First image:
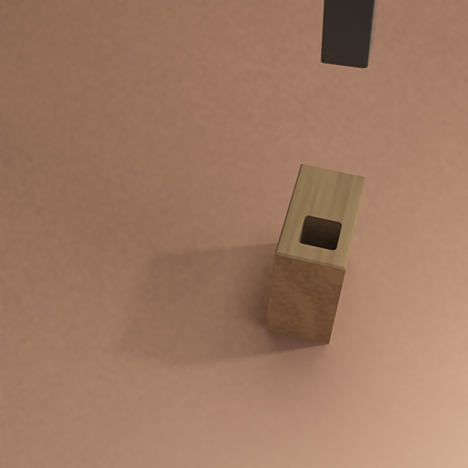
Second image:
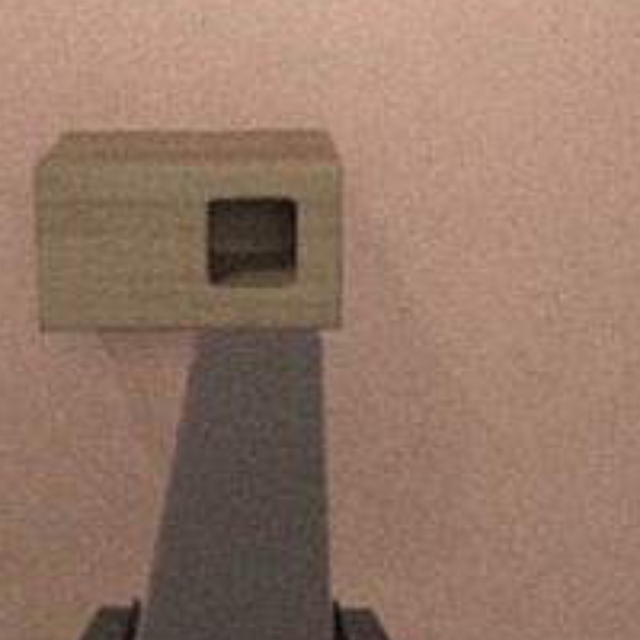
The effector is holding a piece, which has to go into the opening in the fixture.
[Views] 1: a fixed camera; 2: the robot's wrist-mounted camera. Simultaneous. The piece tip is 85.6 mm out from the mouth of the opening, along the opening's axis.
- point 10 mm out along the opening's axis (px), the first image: [323, 215]
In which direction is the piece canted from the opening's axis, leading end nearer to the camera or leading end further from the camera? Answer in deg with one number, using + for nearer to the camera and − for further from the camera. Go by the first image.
2
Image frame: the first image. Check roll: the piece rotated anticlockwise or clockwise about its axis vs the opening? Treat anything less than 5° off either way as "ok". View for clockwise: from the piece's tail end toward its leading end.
ok
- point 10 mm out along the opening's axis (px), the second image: [252, 253]
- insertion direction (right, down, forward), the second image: [0.02, -0.22, 0.97]
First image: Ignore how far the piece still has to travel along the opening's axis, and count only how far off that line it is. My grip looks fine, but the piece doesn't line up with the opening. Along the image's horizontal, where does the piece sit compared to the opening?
To the left of it.
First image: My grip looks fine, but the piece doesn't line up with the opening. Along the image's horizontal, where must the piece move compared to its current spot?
To the right of it.
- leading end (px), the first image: [347, 52]
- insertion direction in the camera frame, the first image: [-0.03, 0.65, 0.76]
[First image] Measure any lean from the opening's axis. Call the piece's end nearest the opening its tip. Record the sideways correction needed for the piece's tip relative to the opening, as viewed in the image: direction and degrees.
Left, 4°
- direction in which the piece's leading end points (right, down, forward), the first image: [0.03, 0.69, 0.73]
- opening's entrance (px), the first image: [320, 232]
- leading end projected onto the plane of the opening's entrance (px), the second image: [252, 251]
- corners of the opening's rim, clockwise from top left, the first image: [305, 214], [342, 222], [336, 251], [297, 242]
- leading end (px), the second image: [258, 388]
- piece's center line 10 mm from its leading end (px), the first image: [349, 24]
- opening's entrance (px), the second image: [252, 242]
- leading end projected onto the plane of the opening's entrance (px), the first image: [316, 231]
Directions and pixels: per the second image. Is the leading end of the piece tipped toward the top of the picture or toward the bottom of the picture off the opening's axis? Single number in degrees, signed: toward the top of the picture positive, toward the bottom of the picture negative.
4
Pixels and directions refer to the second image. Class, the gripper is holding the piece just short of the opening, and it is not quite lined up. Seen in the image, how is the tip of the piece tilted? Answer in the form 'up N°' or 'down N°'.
up 4°
